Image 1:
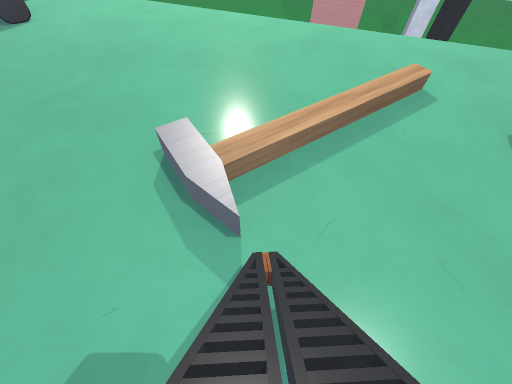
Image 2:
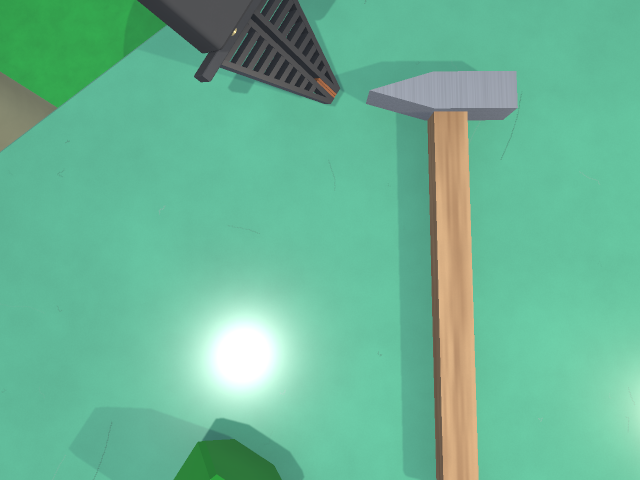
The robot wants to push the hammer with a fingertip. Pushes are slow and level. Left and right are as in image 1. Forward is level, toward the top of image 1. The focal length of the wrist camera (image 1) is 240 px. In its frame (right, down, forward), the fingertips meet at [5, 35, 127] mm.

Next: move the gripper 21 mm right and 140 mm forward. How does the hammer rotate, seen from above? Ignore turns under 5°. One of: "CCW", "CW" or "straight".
CCW
